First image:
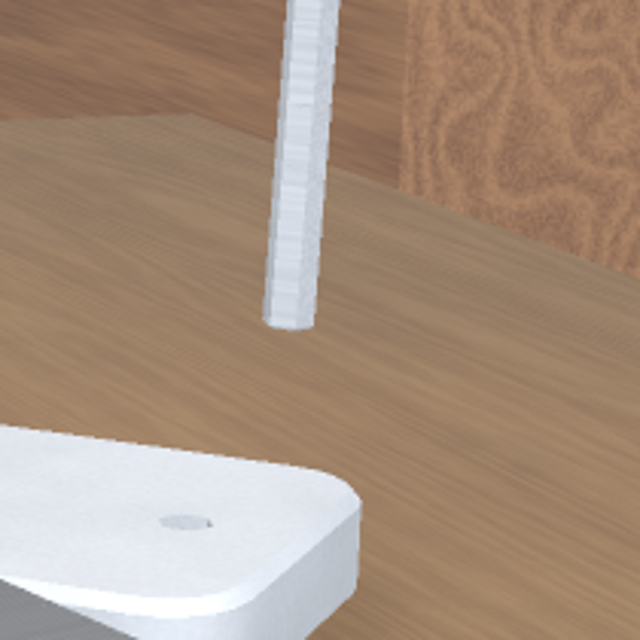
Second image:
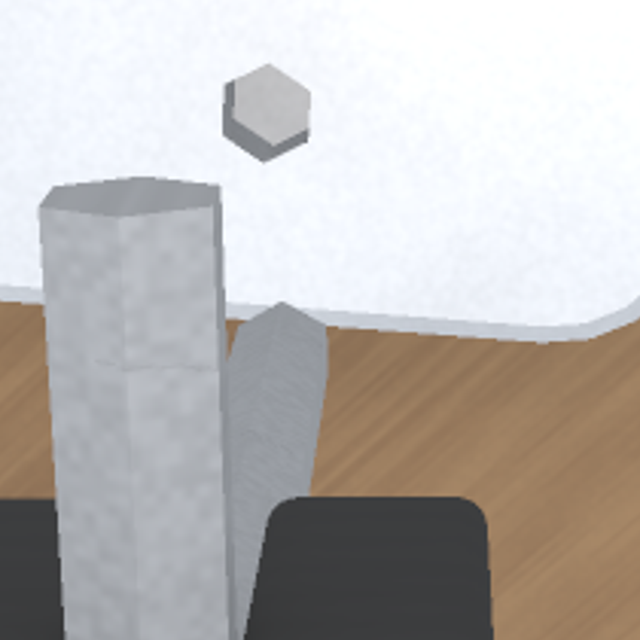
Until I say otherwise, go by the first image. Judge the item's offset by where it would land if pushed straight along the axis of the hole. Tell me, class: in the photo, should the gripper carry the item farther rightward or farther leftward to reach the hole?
It should carry it farther leftward.

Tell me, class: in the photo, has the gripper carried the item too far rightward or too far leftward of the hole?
It has carried it too far rightward.

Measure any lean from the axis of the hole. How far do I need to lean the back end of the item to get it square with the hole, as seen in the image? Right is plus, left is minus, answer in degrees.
-2°

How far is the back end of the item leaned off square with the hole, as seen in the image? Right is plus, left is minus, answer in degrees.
2°

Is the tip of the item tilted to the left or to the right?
The tip is tilted to the left.
